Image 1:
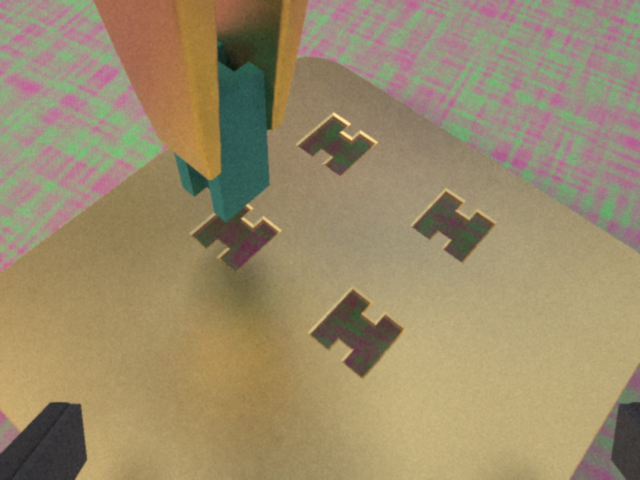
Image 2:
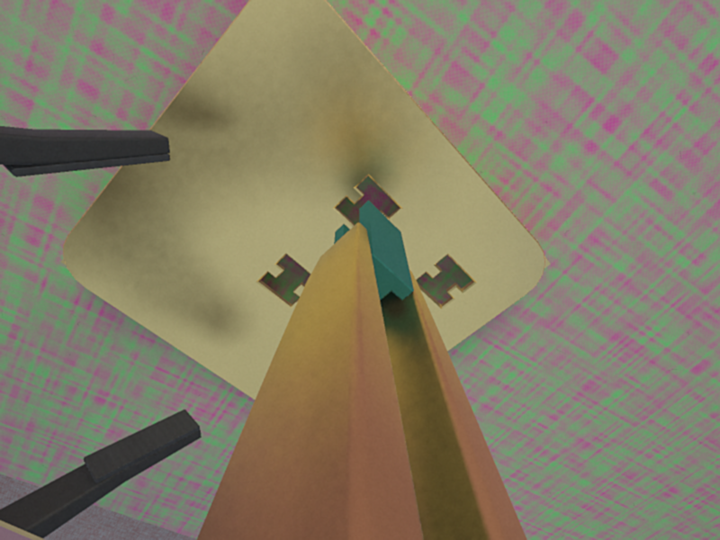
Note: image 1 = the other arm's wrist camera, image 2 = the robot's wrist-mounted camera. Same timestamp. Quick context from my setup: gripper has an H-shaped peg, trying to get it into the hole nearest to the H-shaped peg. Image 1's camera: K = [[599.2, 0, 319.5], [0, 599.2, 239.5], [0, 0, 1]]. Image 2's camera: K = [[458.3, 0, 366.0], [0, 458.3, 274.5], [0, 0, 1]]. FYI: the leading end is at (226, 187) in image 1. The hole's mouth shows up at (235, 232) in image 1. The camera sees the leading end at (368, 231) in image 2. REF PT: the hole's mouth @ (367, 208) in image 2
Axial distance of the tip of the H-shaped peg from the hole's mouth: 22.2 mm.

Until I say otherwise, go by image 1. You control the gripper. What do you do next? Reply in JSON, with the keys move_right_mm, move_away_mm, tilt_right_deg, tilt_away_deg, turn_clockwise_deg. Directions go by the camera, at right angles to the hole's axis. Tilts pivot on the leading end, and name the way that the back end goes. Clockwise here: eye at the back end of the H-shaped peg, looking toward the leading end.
{"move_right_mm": 0.6, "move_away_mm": 0.3, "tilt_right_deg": 0, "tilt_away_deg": 0, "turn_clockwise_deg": 0}
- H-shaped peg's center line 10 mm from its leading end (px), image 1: (222, 162)
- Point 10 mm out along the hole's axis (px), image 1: (232, 212)
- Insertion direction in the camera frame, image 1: [-0.04, 0.52, 0.85]
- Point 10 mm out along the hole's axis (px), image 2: (368, 218)
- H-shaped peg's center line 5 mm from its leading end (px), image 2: (368, 237)
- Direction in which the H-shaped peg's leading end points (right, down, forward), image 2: [-0.02, -0.49, 0.87]
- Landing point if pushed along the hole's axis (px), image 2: (367, 207)
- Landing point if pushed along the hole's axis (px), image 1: (233, 233)
